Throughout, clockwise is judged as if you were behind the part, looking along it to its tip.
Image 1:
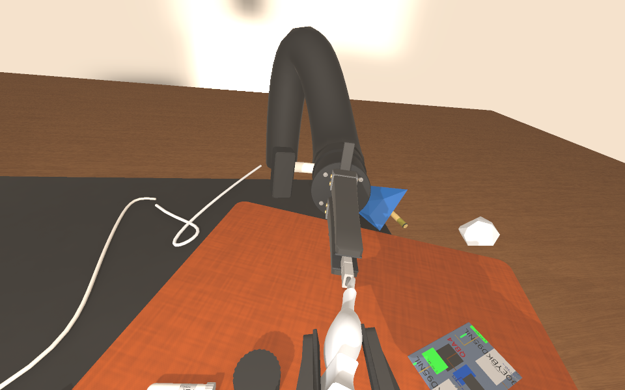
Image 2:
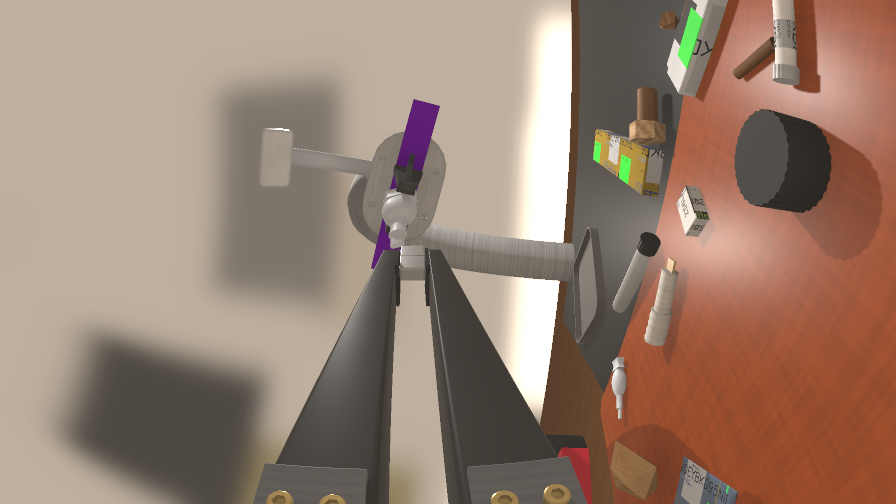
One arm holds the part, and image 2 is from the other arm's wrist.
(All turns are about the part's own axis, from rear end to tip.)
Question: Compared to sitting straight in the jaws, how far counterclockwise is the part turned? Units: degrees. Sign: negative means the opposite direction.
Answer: -30
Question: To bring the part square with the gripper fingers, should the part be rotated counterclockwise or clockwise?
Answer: counterclockwise
